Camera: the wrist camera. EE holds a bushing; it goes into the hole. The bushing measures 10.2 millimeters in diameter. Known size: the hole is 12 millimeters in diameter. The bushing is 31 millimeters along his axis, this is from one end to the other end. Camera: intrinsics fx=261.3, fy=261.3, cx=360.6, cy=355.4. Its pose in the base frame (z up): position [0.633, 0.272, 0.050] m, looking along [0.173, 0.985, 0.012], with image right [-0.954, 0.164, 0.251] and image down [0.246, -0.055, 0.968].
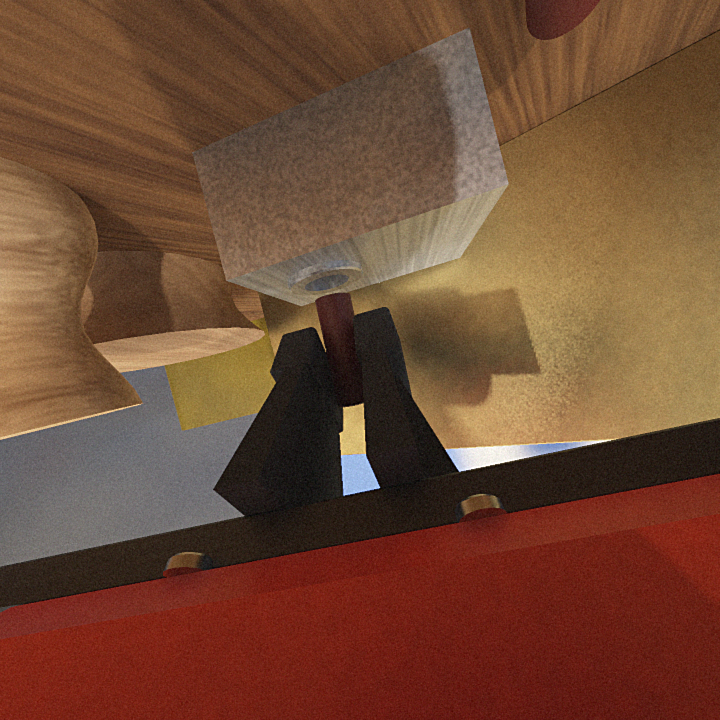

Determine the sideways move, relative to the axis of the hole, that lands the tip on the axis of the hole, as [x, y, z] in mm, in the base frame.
[-0.7, -5.1, 0.0]
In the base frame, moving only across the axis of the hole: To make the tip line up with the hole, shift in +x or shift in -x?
-x
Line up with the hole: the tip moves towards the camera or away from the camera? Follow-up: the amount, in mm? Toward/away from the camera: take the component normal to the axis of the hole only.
towards, 5.2 mm
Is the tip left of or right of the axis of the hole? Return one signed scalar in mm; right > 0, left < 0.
+0.5
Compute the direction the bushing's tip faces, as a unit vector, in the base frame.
[-0.04, 0.02, -1.00]
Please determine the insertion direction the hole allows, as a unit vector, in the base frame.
[0.00, 0.00, -1.00]
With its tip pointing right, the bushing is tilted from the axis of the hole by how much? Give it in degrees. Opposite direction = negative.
+2
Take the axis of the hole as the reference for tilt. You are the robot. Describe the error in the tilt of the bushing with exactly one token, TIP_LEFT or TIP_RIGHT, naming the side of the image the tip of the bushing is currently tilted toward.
TIP_RIGHT
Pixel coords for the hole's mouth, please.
(327, 283)
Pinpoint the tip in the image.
(332, 298)
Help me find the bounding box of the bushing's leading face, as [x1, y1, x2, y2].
[315, 292, 350, 303]
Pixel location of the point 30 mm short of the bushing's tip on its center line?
(355, 400)
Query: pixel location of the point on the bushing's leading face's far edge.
(333, 301)
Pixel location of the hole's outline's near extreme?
(325, 276)
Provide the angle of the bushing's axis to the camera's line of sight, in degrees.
77 degrees
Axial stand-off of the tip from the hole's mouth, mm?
3.0 mm
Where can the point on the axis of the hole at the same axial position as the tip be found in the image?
(329, 294)
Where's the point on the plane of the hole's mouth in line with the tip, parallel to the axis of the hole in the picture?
(330, 288)
